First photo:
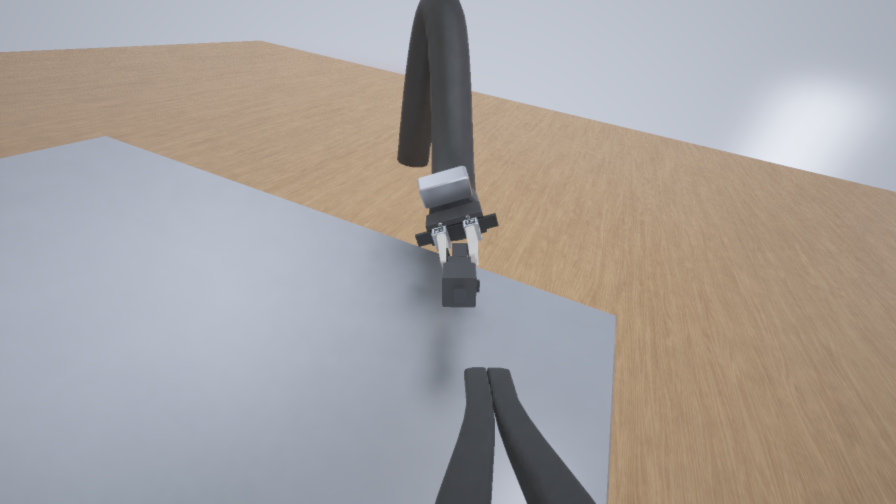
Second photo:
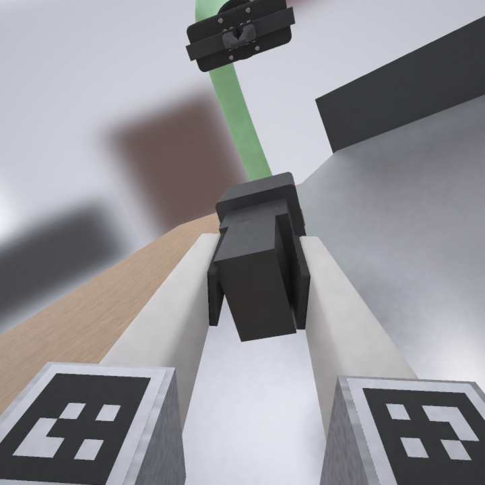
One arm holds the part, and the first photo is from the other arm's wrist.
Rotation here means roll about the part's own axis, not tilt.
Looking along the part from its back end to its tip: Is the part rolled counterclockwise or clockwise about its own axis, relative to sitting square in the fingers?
counterclockwise
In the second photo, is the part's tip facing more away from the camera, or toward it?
away
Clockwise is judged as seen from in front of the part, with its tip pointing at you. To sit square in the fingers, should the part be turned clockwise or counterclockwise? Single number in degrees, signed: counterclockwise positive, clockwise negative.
16
